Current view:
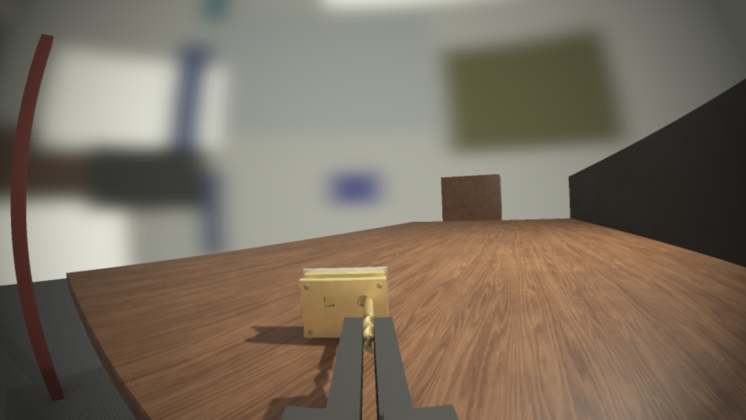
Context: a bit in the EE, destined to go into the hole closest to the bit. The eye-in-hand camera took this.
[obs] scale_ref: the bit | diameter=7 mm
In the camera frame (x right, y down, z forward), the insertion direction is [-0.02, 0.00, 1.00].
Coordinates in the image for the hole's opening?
(363, 301)
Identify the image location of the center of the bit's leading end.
(368, 301)
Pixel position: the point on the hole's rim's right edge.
(369, 301)
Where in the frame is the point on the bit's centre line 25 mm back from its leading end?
(368, 311)
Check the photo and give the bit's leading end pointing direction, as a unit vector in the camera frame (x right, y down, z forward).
[-0.02, 0.01, 1.00]
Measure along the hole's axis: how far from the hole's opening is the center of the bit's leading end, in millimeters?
Hard to tell from this far: roughly 0 to 13 mm. A closer look would settle it.
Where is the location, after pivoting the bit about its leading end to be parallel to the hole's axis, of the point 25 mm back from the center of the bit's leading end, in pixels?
(368, 312)
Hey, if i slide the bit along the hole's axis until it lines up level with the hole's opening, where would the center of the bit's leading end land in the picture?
(368, 300)
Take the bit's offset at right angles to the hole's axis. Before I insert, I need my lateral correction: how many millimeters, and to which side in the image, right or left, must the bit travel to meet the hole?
4 mm, left
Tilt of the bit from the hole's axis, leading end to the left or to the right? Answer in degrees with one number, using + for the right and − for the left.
0
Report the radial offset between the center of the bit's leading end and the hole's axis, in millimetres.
4
